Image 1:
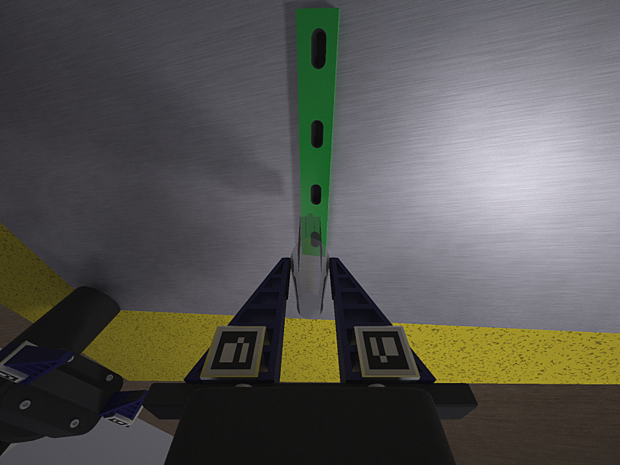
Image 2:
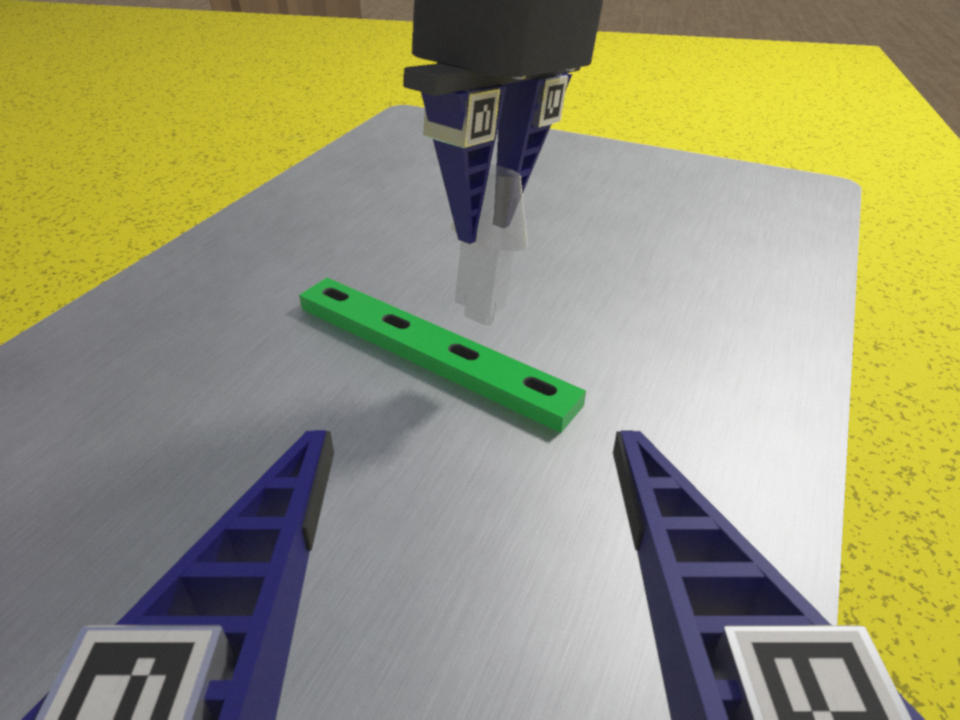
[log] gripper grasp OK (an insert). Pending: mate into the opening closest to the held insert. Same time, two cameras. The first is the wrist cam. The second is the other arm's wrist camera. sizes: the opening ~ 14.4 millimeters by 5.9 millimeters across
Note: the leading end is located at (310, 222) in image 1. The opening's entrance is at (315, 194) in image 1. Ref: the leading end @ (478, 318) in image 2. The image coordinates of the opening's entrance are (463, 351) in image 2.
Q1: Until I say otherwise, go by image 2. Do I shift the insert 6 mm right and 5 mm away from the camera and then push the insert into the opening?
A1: Not yet. That move goes the wrong way. Tilt the insert's rear end 6.3° left and 7.1° toward the camera, pivoting on its leading end. Move the insert 6 mm left and 5 mm away from the camera. Then push it straight in.

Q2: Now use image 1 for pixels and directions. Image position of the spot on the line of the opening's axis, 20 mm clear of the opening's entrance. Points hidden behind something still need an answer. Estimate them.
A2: (311, 209)

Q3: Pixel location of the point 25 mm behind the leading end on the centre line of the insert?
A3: (310, 247)

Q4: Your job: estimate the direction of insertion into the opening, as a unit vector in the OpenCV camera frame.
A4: [0.16, -0.59, 0.79]

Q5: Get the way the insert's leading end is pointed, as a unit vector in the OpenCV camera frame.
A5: [0.00, -0.61, 0.79]

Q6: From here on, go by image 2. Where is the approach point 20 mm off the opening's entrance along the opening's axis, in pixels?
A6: (463, 315)

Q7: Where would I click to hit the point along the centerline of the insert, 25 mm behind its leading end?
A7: (485, 265)

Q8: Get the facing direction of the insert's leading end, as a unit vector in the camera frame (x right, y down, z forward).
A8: [-0.11, 0.84, 0.54]

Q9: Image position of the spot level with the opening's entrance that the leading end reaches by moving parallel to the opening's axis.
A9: (478, 359)

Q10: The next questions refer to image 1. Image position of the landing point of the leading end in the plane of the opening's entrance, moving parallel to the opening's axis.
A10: (315, 205)

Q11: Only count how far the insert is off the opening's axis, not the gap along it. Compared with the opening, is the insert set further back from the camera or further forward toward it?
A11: Further back

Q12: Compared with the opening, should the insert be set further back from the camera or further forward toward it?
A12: Further forward
